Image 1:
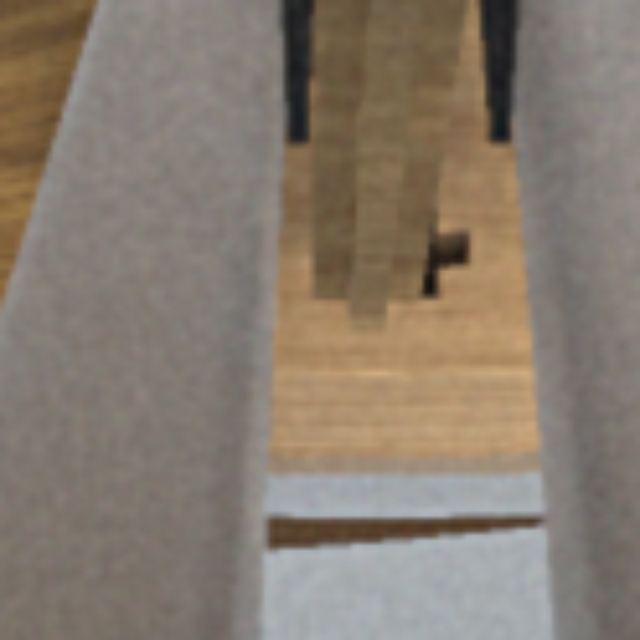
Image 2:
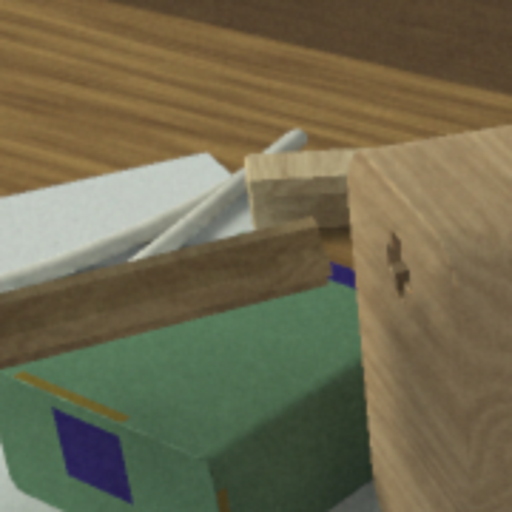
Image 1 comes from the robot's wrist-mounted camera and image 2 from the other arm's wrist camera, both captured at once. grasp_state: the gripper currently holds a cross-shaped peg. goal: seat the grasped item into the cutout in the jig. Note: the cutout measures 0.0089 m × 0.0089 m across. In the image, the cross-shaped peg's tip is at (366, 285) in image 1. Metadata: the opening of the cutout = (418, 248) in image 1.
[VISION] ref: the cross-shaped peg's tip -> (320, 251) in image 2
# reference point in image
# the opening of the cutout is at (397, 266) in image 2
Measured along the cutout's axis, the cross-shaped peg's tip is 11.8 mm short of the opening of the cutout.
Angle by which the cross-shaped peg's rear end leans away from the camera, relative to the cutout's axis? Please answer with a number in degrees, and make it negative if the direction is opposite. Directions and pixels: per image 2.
3.5
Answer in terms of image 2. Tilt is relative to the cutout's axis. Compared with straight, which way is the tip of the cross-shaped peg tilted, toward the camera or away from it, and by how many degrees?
Toward the camera, 3.5°
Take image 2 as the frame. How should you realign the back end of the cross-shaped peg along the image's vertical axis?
Tilt it up
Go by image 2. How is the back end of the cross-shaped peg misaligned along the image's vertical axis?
Tilted down
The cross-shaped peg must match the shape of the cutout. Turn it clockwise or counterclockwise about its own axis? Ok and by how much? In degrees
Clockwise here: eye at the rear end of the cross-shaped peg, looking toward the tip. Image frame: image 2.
0.0 degrees
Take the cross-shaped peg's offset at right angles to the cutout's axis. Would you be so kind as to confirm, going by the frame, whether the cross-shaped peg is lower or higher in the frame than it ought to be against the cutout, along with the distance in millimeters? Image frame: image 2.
Higher, 3.8 mm
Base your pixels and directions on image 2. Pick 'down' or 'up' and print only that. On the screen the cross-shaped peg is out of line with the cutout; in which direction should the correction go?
down
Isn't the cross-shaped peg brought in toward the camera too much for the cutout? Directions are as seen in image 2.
Yes
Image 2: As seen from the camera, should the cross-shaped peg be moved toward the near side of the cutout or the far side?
far
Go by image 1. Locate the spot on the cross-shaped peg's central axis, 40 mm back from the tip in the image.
(383, 67)
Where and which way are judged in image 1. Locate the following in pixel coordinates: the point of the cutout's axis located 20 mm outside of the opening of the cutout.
(424, 176)
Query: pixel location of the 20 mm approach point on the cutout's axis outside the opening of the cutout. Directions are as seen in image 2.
(254, 295)
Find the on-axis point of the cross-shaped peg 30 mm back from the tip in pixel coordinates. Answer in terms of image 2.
(88, 309)
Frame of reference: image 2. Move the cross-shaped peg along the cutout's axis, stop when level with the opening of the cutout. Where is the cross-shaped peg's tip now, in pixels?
(406, 234)
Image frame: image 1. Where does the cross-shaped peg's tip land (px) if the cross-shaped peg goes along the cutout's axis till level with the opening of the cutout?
(366, 320)
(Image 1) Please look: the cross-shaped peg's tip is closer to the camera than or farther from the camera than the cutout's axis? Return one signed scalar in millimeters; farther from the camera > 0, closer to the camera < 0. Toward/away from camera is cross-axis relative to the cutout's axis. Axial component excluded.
-6.8
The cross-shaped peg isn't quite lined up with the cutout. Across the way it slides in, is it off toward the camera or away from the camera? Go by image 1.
toward
